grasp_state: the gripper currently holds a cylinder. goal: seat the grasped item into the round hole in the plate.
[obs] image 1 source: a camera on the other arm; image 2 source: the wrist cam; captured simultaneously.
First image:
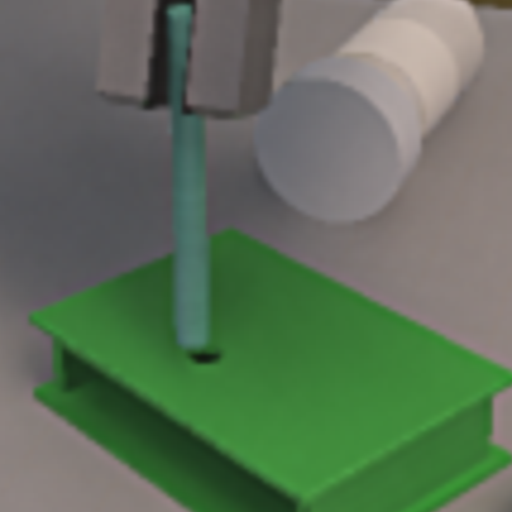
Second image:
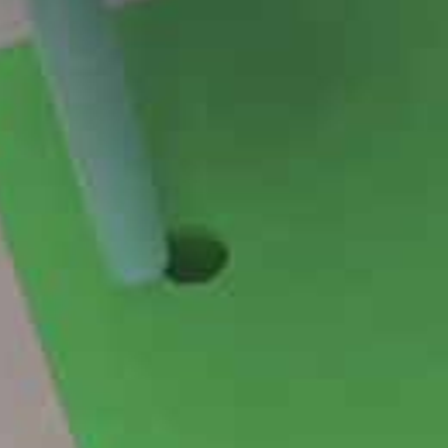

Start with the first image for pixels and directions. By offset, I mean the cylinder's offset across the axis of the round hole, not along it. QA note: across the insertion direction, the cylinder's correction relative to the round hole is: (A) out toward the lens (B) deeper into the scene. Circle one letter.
B
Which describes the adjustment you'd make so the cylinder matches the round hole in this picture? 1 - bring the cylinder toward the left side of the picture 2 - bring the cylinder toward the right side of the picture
2
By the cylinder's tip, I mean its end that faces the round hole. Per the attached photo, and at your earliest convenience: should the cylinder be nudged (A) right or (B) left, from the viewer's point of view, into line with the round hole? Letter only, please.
A
